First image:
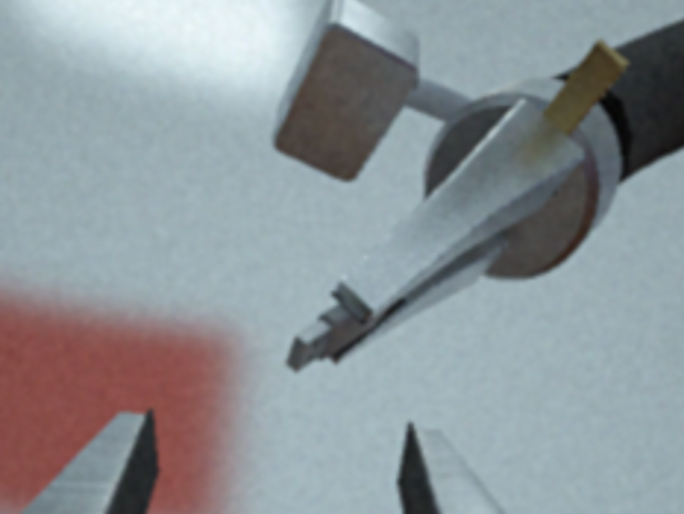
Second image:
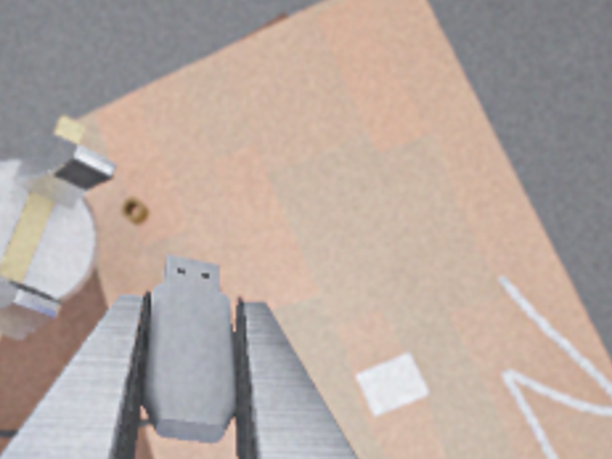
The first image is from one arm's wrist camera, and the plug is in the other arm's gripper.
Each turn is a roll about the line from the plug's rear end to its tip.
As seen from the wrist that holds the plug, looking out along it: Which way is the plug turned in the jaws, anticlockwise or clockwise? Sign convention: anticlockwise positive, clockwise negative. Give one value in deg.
-10

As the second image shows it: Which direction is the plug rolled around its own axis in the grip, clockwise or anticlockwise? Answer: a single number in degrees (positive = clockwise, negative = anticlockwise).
10
